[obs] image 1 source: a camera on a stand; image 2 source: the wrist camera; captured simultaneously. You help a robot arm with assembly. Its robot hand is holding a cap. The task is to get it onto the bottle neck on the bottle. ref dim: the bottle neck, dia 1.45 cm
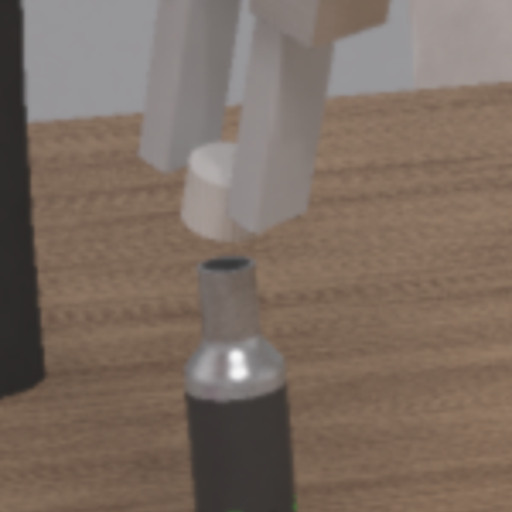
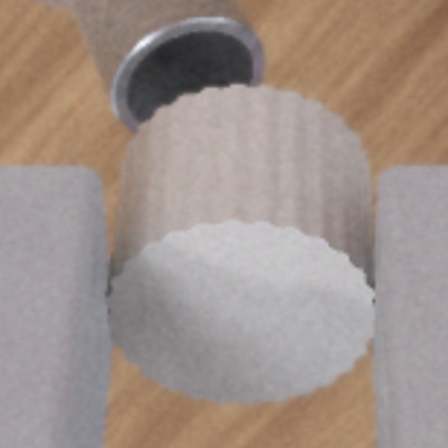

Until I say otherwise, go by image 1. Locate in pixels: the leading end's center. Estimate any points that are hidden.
(224, 218)

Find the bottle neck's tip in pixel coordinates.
(226, 264)

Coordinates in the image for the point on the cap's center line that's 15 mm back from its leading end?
(232, 167)

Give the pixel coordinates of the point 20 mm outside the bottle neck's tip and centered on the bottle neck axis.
(219, 186)

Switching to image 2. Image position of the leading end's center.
(246, 179)

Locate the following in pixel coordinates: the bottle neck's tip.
(190, 82)

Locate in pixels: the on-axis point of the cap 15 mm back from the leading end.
(241, 310)

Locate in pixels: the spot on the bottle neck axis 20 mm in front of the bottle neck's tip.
(266, 242)

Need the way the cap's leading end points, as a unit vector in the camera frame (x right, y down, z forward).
[0.00, -0.63, 0.77]

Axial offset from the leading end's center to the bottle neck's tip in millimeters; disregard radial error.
11 mm

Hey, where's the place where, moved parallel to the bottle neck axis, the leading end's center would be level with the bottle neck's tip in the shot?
(205, 95)

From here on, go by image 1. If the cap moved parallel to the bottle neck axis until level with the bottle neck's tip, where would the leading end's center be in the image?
(227, 261)

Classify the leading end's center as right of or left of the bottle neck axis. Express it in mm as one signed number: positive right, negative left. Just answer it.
1

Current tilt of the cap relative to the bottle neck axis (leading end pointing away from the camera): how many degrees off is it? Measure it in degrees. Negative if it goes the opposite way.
17

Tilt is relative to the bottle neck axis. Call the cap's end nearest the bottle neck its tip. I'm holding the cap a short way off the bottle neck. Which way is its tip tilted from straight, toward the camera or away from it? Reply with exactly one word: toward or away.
away

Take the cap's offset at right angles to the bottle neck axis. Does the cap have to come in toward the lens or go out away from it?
in

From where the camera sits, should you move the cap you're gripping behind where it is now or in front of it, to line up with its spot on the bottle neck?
In front

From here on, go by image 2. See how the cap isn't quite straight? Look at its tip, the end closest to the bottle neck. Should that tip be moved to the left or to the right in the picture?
Left

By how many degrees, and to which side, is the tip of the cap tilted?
19° to the right
